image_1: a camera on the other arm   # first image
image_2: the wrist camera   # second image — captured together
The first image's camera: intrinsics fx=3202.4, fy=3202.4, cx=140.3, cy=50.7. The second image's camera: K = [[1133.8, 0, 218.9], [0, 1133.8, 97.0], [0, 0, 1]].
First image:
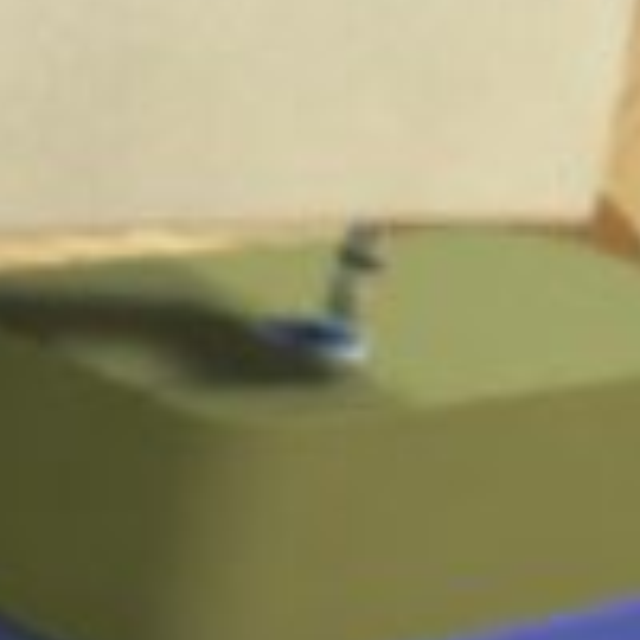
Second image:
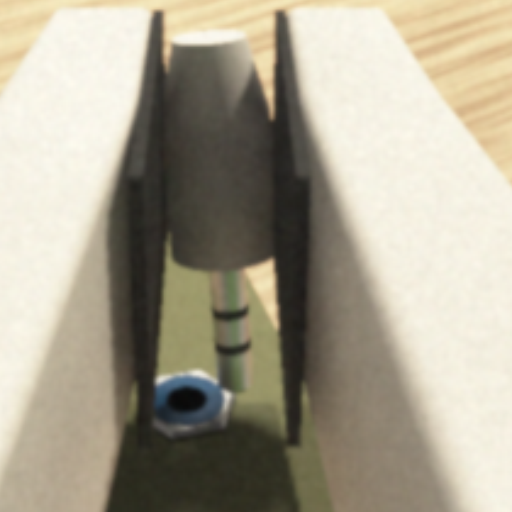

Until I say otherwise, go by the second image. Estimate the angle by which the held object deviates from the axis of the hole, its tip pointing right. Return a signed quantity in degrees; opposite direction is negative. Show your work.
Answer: Tip at (236, 387)
30 mm back along its center line: (212, 85)
If it were straight, that would be at (238, 107)
The difference has a component of 24.7 px left
At about 11.33 px/mm, that's 24.7 / 11.33 = 2.2 mm
Its tail end leans asin(2.2 / 30) = 4° that way, so its tip points right
Answer: +4

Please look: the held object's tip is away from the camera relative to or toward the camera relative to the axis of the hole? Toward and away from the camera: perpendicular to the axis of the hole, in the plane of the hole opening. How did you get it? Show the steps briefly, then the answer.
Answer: The second image: tip at (236, 387), hole at (186, 399)
The first image: tip at (340, 319), hole at (314, 332)
Let g be the gap along the axis, d the offset away from the second image's camera, and s the offset to the right in the second image
s ≈ 4.8 mm
In the second image it looks 1.0 mm out along the axis: 0.77 g + 0.64 d - 0.02 s = 1.0
In the first image it looks 1.8 mm across the axis (right is positive): 0.8 d + 0.59 s = 1.8
Solving: g = 2.5 mm, d = -1.3 mm
Answer: toward

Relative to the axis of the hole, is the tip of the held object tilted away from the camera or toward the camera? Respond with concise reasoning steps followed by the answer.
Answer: If it were straight, the held object would be seen about 51° from end-on
It's seen about 63° from end-on
Its tail end leans 63 - 51 = 12° away from the camera, so its tip points toward the camera
Answer: toward
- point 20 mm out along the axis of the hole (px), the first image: (364, 80)
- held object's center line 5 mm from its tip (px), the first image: (361, 256)
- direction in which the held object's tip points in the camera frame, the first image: [-0.32, 0.95, 0.01]
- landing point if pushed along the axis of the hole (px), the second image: (235, 408)
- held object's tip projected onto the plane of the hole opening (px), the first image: (334, 352)

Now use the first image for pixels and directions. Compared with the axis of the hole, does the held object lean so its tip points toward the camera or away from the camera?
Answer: toward

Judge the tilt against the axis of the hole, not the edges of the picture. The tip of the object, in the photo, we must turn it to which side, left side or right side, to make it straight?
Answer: right

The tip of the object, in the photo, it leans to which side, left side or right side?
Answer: left
